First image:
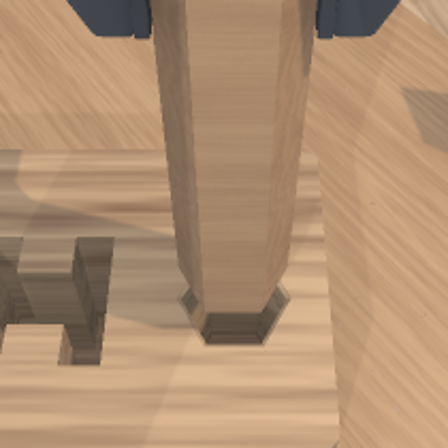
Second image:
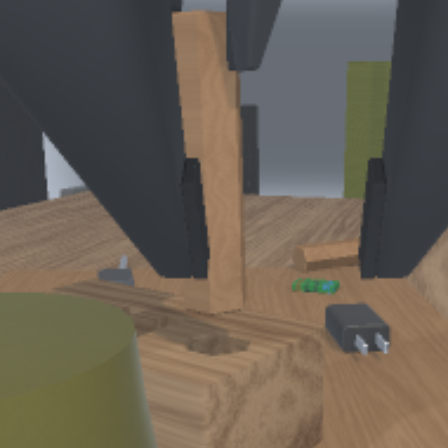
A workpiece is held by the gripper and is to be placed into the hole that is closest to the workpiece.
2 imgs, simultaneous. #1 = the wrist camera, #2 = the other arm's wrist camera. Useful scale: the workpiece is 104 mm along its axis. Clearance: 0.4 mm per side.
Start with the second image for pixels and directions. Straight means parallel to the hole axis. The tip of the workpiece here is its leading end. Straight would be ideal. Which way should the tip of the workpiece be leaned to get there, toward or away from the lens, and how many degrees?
Toward the lens, 2°

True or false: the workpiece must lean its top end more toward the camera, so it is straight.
False
